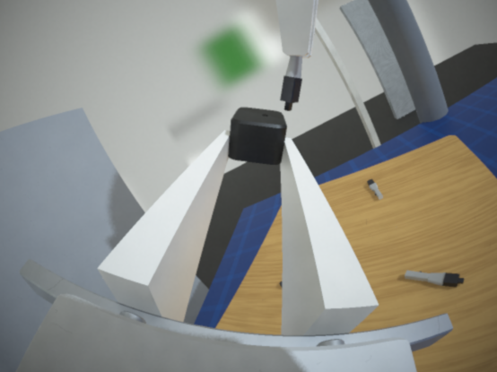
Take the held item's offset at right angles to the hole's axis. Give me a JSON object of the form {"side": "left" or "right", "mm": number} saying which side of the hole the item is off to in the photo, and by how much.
{"side": "right", "mm": 12.2}

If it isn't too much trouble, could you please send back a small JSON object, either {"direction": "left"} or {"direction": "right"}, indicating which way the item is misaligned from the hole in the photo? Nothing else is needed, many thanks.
{"direction": "right"}

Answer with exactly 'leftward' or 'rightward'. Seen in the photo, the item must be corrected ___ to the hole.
leftward
